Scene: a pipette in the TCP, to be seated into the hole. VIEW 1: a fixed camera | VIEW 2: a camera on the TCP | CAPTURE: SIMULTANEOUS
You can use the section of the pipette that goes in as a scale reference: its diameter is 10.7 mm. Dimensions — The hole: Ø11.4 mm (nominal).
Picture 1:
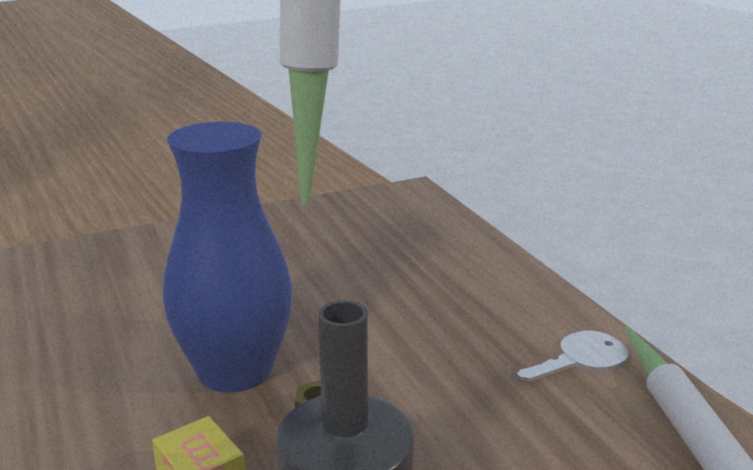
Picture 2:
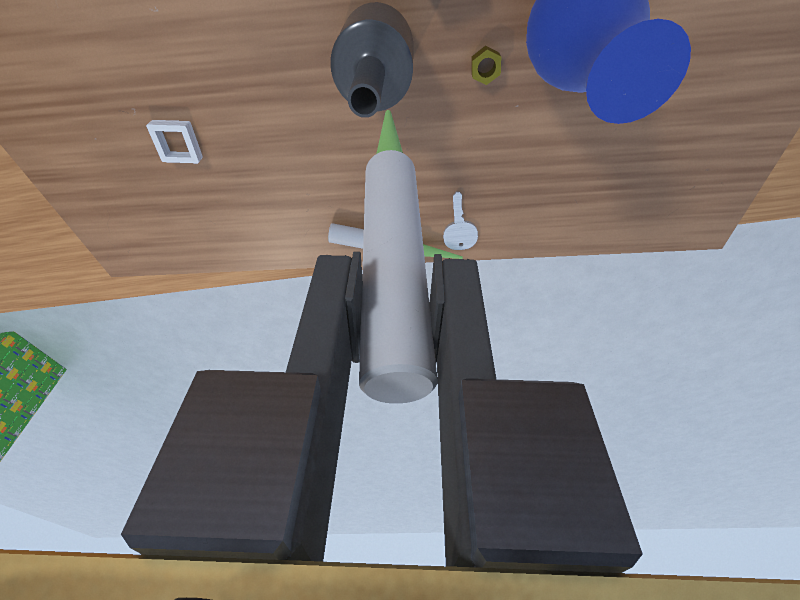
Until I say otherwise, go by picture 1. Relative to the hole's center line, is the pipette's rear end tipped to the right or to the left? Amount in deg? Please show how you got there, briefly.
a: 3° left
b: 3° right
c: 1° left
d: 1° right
Leading end at (305, 203)
50 mm back along its center line: (309, 18)
If it were straight, that would be at (298, 21)
The difference has a component of 11.4 px to the right
At about 3.96 px/mm, that's 11.4 / 3.96 = 2.9 mm
Its rear end leans asin(2.9 / 50) = 3° that way, so its leading end points to the left
=> b
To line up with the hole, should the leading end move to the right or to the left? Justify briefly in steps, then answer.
Leading end at (305, 203), hole at (343, 312)
Gap along the axis ≈ 29.6 mm
Pushed straight in, it lands at (309, 296)
Its miss has a component of 33.5 px to the left
Scale that way ≈ 3.48 px/mm
Offset = 33.5 / 3.48 = 9.6 mm
=> Right
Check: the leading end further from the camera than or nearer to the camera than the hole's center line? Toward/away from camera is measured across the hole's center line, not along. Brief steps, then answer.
Picture 1: leading end at (305, 203), hole at (343, 312)
Picture 2: leading end at (388, 112), hole at (363, 101)
Let g be the gap along the axis, d the offset away from picture 1's camera, and s the offset to the right in picture 1
s ≈ -9.6 mm
In picture 1 it looks 30.4 mm out along the axis: 0.86 g + 0.52 d + 0.01 s = 30.4
In picture 2 it looks 9.6 mm across the axis (right is positive): 1.0 d + 0.04 s = 9.6
Solving: g = 29.4 mm, d = 10.0 mm
=> Further
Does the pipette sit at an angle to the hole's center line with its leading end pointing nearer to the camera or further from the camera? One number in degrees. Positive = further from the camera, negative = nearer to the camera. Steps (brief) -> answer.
Leading end at (305, 203)
50 mm back along its center line: (309, 18)
If it were straight, that would be at (298, 21)
The difference has a component of 3.5 px further from the camera
At about 0.82 px/mm, that's 3.5 / 0.82 = 4.3 mm
Its rear end leans asin(4.3 / 50) = 5° that way, so its leading end points nearer to the camera
=> -5
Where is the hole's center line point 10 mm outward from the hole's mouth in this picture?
(342, 281)
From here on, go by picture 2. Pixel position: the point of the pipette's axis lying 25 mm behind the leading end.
(389, 149)
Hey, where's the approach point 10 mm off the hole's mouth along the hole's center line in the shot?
(361, 110)
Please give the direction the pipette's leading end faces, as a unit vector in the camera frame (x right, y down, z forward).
[-0.04, -0.77, 0.63]
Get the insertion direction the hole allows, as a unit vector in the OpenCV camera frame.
[0.03, -0.72, 0.69]
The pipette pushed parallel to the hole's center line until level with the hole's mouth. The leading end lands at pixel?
(391, 84)
